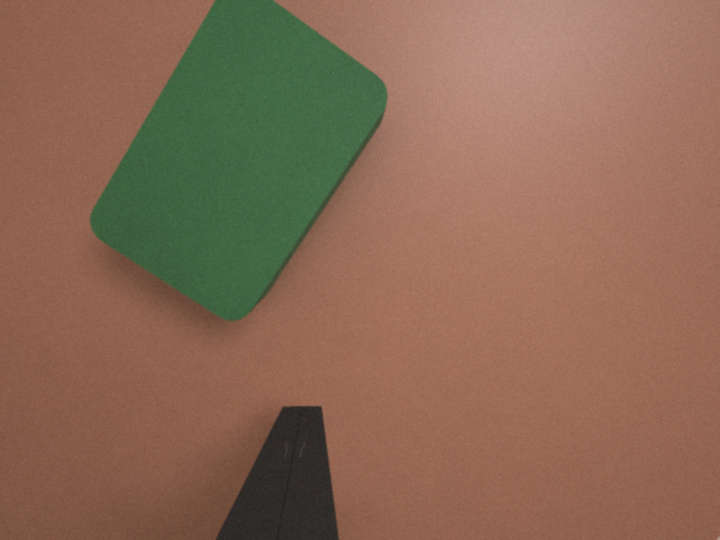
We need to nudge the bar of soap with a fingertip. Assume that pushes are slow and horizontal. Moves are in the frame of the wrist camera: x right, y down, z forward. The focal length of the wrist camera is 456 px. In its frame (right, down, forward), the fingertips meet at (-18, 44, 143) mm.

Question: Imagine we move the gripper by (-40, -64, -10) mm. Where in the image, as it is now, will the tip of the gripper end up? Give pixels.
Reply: (161, 202)

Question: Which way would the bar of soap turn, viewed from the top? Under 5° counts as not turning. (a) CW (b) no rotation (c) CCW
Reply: a
